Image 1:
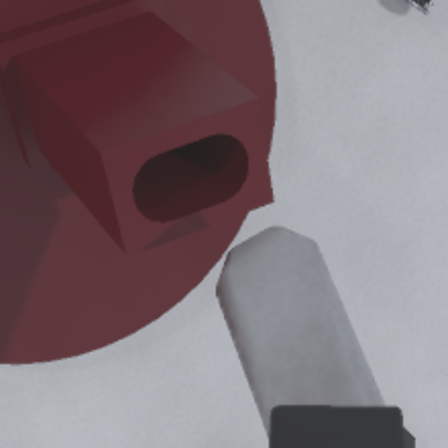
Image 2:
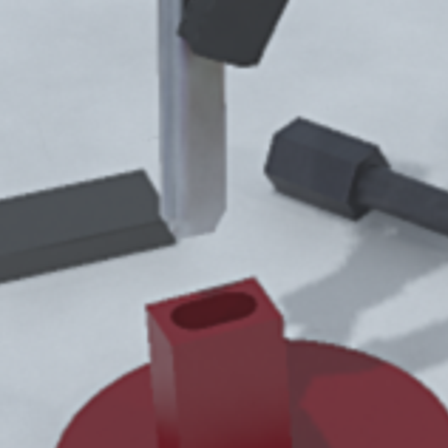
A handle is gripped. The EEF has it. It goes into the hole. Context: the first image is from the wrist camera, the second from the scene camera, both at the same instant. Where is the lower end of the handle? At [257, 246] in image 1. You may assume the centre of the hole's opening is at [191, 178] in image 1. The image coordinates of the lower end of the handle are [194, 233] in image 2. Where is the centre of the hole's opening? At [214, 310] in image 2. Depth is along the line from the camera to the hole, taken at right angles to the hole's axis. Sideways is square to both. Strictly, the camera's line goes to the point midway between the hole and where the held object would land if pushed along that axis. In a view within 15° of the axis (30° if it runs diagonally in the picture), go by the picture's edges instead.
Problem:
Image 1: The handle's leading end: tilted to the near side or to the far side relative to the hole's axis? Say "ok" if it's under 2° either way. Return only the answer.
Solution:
Near side

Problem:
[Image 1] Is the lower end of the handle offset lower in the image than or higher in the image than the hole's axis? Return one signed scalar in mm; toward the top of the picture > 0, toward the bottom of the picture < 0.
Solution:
-0.2

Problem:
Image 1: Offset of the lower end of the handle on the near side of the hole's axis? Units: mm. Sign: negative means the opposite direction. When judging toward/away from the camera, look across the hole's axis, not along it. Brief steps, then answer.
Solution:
Image 1: leading end at [257, 246], hole at [191, 178]
Image 2: leading end at [194, 233], hole at [214, 310]
Let g be the gap along the axis, d the offset away from image 1's camera, and s the offset downward in image 1
s ≈ 0.2 mm
In image 1 it looks 10.8 mm out along the axis: 0.53 g + 0.85 d = 10.8
In image 2 it looks 13.6 mm out along the axis: 0.82 g + 0.38 d + 0.42 s = 13.6
Solving: g = 14.9 mm, d = 3.4 mm
Final answer: -3.4

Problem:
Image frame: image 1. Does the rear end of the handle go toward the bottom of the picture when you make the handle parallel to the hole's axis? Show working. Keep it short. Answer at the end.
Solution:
Leading end at [257, 246]
10 mm back along its center line: [282, 310]
If it were straight, that would be at [294, 283]
The difference has a component of 27.7 px toward the bottom of the picture
At about 8.88 px/mm, that's 27.7 / 8.88 = 3.1 mm
Its rear end leans asin(3.1 / 10) = 18° that way, so its leading end points toward the top of the picture
Final answer: No

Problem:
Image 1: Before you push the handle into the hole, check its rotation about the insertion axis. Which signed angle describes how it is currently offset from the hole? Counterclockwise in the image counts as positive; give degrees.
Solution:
+23°
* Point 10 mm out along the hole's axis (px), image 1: [224, 211]
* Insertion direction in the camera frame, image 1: [-0.44, -0.59, 0.68]
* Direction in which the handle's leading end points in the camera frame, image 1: [-0.30, -0.84, 0.44]
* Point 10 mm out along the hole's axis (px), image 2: [210, 263]
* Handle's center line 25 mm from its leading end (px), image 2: [192, 91]
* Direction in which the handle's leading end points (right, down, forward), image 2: [-0.01, 0.97, 0.23]
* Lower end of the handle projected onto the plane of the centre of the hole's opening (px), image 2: [199, 303]
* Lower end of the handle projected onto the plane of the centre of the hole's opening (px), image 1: [207, 196]

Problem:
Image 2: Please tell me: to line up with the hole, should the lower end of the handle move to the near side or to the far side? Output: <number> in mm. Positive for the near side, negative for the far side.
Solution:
2.4
